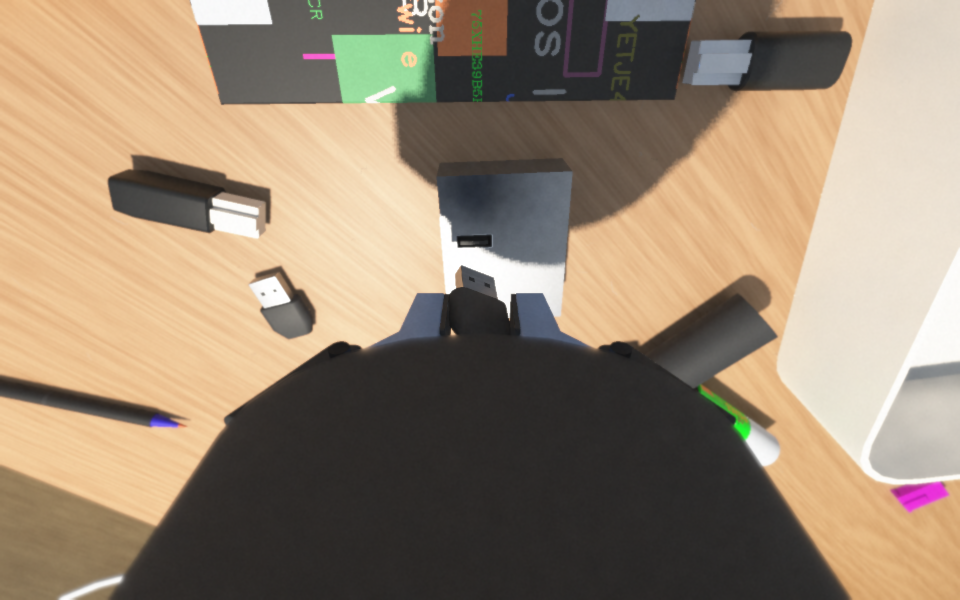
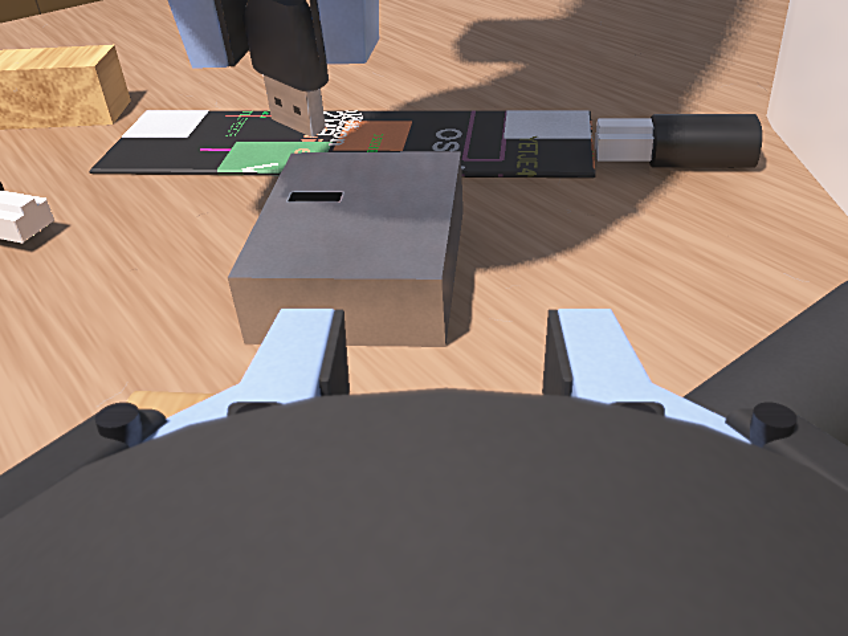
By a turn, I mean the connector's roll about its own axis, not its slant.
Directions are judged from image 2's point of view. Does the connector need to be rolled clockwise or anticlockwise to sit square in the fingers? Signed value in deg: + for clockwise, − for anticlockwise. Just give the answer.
-29.5

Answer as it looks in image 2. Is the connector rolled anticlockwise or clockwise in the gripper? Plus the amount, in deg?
Clockwise, 29.5 deg

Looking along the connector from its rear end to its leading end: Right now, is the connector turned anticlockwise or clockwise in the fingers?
Clockwise

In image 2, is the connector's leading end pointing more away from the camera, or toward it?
Away
